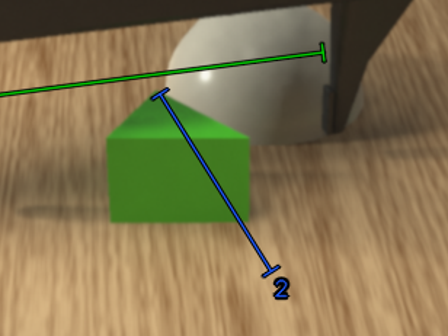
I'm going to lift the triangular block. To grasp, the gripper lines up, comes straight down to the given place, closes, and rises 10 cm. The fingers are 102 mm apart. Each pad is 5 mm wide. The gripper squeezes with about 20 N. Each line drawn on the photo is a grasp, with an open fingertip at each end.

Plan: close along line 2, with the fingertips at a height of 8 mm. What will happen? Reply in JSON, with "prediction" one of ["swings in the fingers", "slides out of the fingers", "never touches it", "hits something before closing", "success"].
{"prediction": "success"}
